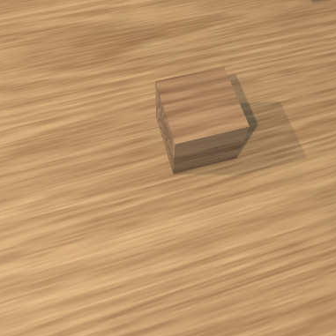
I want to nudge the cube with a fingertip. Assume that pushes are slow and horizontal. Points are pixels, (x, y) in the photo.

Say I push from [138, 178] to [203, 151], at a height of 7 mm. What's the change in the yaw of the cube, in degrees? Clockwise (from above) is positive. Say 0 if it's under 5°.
-50

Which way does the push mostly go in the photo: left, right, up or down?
right
